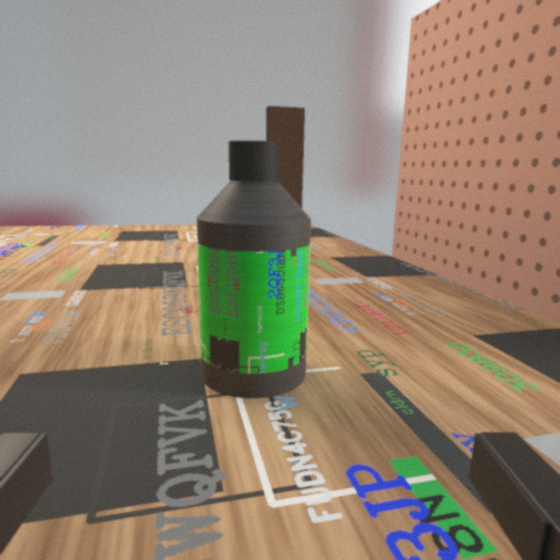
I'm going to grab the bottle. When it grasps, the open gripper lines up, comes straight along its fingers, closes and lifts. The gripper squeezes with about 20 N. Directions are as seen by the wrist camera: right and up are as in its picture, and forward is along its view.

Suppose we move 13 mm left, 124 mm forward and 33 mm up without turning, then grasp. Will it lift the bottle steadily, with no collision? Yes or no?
No
